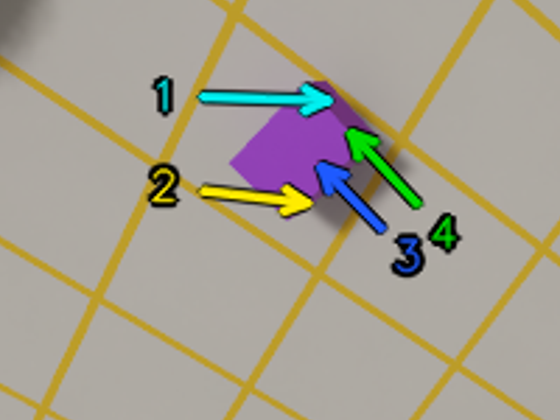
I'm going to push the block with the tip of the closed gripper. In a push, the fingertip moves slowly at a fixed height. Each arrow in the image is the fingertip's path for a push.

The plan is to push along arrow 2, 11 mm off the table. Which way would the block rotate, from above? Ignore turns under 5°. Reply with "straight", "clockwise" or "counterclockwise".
counterclockwise
